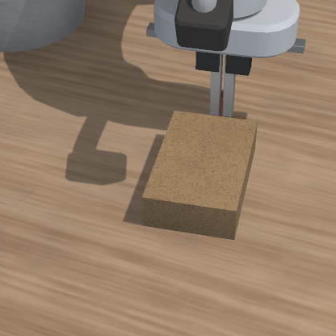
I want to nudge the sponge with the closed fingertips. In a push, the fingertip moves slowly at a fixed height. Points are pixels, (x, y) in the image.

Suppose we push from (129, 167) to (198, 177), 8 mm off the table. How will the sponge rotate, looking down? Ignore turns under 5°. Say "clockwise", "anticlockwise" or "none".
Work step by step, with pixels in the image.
In the image, it goes mostly right.
The center of mass is at (202, 171). Projected to the push's height, it's at (202, 177).
The push's line passes through the center of mass.
Pushing right, through the center of mass, slides it with almost no turn.
Answer: none
